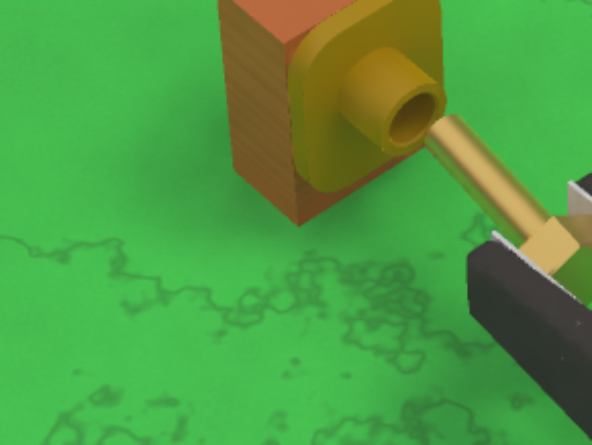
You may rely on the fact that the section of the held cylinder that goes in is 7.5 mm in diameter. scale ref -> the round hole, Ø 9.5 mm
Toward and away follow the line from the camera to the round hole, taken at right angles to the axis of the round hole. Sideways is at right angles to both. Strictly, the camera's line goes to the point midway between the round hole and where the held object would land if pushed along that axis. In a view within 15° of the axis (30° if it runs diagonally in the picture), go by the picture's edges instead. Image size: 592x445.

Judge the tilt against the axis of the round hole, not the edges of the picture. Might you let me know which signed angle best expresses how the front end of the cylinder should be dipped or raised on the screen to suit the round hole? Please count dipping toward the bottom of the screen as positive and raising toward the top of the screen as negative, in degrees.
+6°
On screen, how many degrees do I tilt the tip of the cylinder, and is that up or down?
6°, down
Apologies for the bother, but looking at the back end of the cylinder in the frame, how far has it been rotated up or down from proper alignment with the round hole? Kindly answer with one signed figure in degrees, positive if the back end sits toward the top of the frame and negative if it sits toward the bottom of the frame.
-6°
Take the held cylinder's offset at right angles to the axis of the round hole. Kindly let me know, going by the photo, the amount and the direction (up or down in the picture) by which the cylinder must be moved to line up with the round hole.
Down, 1.5 mm
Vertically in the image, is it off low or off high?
High
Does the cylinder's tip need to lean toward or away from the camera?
It needs to lean toward the camera.
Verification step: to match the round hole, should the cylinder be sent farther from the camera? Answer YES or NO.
NO
